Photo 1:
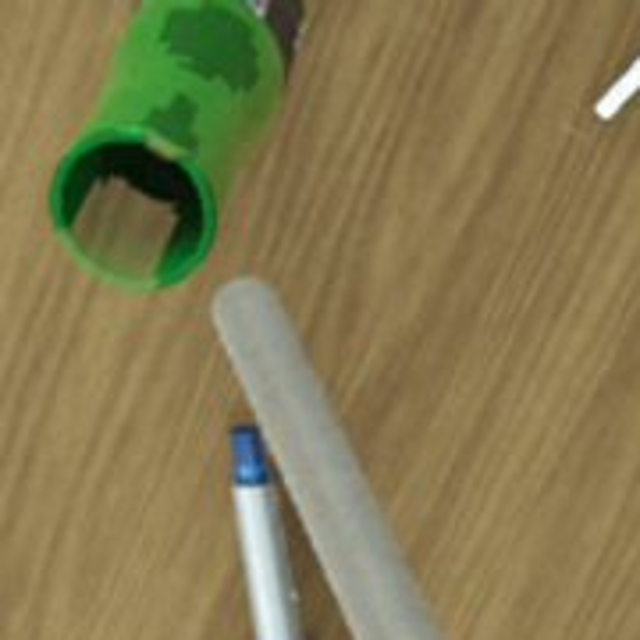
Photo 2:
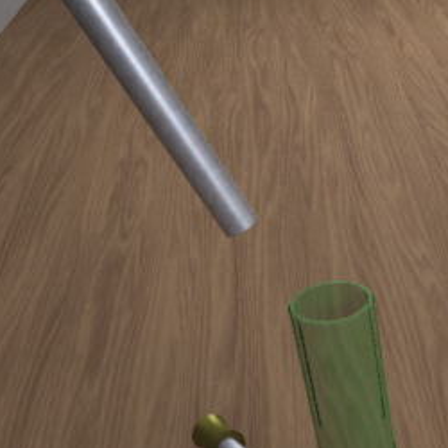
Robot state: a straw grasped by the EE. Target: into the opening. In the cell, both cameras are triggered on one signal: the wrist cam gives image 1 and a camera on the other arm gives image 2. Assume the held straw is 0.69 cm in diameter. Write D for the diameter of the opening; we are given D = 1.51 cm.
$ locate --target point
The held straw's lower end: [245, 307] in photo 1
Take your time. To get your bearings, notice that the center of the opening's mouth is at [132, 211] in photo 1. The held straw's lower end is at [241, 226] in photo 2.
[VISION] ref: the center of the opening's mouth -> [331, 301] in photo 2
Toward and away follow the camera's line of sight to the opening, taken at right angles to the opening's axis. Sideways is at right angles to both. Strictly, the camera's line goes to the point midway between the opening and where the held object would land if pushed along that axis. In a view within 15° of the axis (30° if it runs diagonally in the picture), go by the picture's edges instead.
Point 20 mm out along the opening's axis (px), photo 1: [105, 265]
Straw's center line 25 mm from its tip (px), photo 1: [308, 443]
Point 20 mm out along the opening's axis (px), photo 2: [314, 208]
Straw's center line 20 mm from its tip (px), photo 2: [175, 128]
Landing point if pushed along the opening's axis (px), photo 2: [263, 316]
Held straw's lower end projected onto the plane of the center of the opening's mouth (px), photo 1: [261, 253]
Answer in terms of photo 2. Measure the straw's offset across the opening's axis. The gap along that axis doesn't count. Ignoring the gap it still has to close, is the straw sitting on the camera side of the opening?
Yes
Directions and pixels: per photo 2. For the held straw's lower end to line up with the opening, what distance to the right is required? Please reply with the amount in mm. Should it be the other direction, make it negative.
13.9
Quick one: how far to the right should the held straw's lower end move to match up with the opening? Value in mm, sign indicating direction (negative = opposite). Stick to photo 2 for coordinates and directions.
13.9
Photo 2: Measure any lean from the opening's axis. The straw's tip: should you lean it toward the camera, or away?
away
